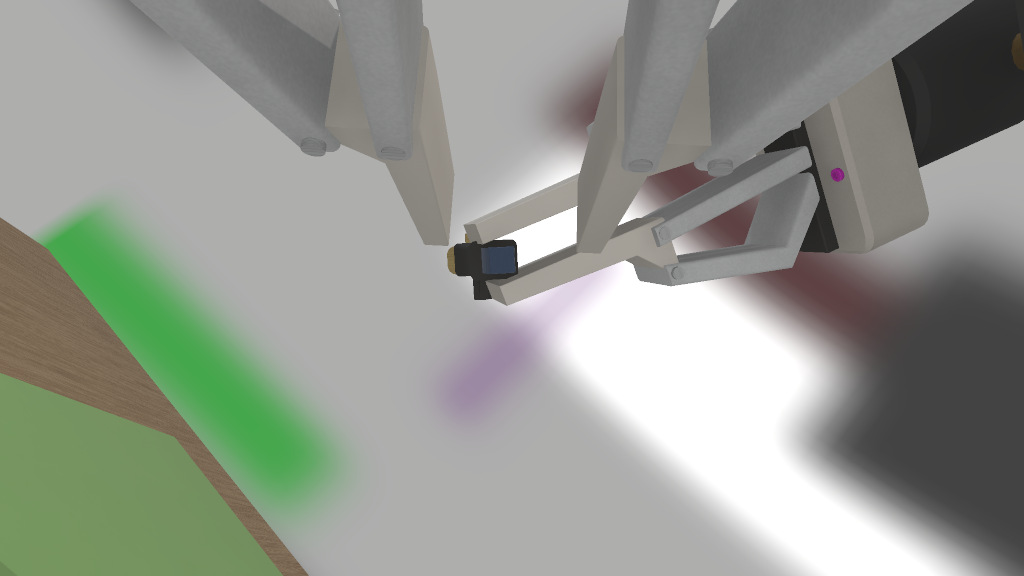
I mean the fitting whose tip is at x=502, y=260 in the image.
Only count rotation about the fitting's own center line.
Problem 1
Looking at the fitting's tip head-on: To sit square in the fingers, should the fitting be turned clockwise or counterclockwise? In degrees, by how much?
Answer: 19 degrees counterclockwise
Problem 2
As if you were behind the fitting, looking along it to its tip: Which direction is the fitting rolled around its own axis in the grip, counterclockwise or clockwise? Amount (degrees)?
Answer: 19 degrees counterclockwise
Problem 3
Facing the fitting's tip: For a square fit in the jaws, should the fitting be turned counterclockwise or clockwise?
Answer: Counterclockwise
